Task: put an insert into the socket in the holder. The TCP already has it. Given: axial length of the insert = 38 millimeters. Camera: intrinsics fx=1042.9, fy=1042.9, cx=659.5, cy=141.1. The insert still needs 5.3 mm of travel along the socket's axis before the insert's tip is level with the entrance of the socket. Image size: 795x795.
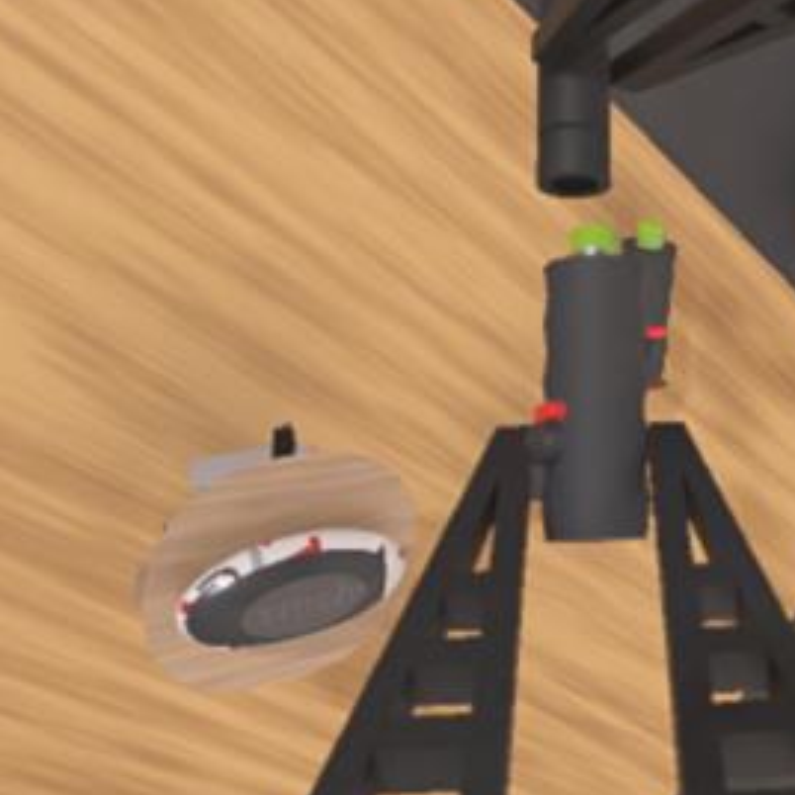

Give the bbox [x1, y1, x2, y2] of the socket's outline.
[549, 176, 599, 194]
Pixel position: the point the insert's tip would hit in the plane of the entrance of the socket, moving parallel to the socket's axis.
[593, 194]
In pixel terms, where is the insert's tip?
[593, 231]
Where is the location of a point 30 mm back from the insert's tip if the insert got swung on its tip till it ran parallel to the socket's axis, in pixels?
[595, 468]
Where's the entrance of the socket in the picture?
[574, 186]
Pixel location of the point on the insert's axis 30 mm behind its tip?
[595, 468]
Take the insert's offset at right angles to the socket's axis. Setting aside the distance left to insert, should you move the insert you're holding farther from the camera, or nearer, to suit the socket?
Nearer
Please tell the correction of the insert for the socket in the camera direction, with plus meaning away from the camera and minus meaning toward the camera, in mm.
-3.1 mm
